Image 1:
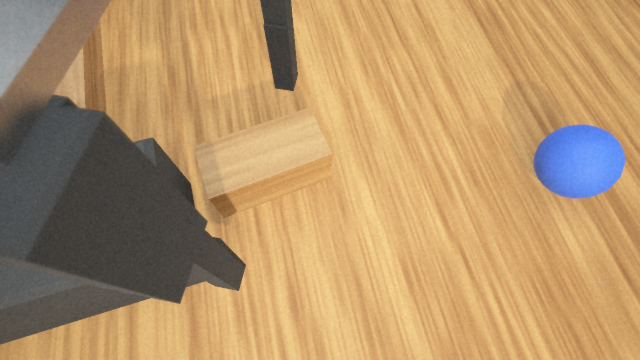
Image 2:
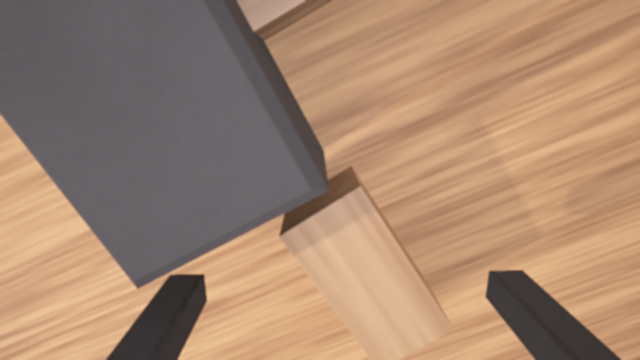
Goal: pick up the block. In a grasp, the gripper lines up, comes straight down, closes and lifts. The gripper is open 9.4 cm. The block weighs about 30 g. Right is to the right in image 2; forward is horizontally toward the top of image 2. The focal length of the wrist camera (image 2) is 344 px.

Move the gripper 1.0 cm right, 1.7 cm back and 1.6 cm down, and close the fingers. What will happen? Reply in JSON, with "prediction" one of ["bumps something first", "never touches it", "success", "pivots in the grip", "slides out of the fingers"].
{"prediction": "success"}
